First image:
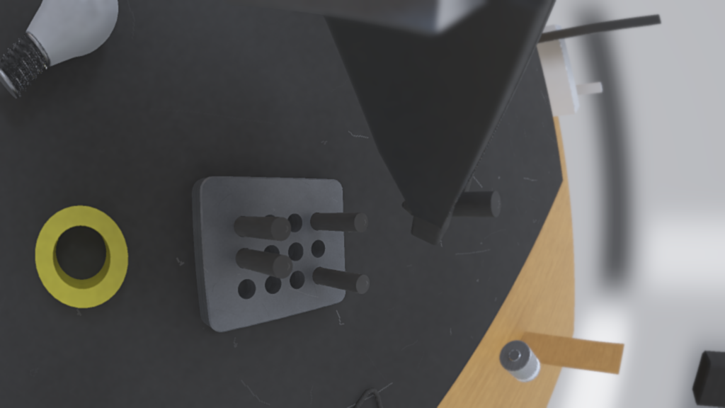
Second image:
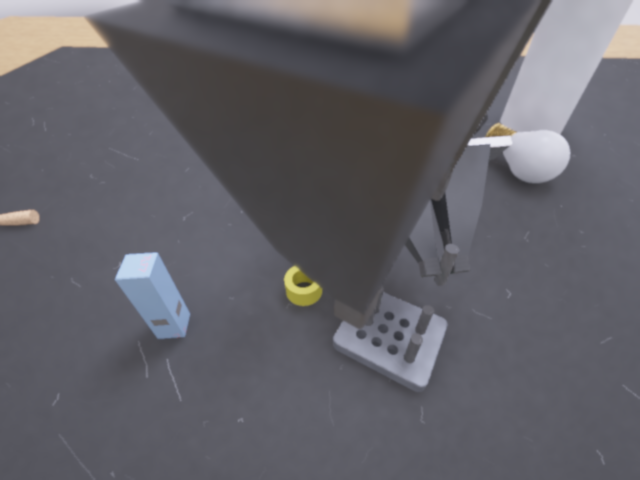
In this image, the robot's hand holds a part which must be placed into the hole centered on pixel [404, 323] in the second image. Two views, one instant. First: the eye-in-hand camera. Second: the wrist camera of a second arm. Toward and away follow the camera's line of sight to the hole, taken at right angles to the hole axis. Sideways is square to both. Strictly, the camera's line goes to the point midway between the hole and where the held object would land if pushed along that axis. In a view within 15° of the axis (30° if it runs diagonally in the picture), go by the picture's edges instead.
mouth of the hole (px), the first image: x=294, y=222
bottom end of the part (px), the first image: x=403, y=205
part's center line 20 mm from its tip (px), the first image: x=458, y=204
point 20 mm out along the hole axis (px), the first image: x=328, y=224
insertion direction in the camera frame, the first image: [-0.71, 0.01, 0.70]
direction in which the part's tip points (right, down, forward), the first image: [-0.71, 0.00, 0.71]
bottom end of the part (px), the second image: x=438, y=284
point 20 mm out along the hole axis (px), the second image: x=409, y=307
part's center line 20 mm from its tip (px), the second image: x=446, y=263
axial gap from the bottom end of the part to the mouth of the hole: 44.3 mm
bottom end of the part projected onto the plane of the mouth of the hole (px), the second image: x=422, y=323
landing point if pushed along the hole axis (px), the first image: x=316, y=206
